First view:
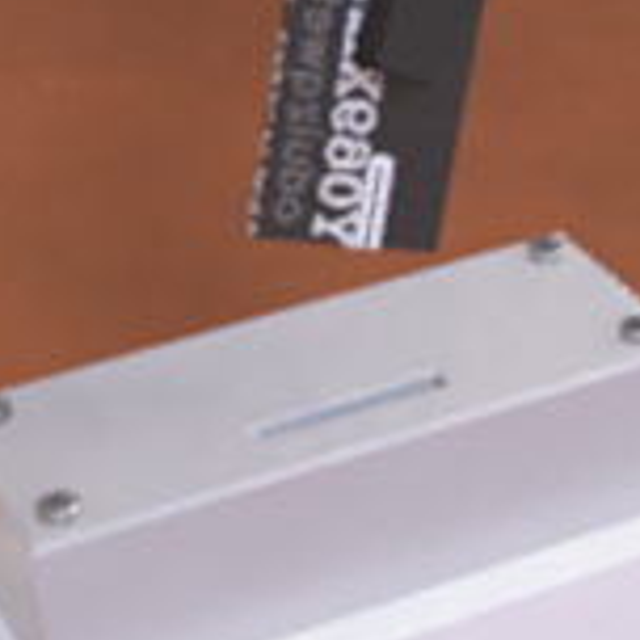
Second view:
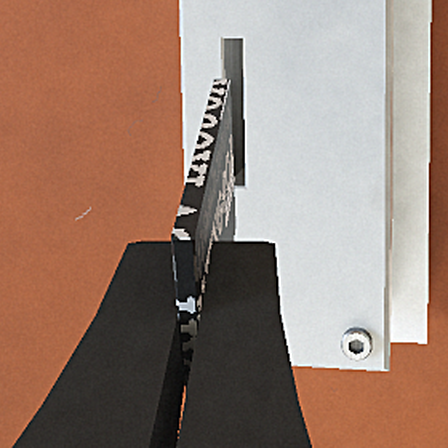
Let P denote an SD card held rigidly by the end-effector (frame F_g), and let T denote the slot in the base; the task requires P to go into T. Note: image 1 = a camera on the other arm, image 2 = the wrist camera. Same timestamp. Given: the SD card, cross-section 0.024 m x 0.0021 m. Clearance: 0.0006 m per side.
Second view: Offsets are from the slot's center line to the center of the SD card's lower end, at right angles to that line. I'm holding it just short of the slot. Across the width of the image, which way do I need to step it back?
To the left.
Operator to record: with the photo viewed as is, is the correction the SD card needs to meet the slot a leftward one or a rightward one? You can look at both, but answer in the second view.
Leftward
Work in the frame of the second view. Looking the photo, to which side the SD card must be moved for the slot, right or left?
Left
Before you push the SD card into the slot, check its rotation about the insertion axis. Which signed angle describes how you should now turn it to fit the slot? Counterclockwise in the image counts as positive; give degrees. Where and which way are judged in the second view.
+2°
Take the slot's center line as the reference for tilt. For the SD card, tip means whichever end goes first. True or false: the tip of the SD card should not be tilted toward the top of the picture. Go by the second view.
True
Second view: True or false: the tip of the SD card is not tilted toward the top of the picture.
False
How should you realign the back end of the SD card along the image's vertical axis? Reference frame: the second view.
Tilt it up
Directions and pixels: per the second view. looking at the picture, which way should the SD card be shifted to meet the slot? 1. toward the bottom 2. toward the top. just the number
2
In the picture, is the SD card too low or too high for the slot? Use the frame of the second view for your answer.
It's too low in the picture.
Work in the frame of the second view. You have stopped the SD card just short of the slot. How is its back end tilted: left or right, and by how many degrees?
Right, 8°
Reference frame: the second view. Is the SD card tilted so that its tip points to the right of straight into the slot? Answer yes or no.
no
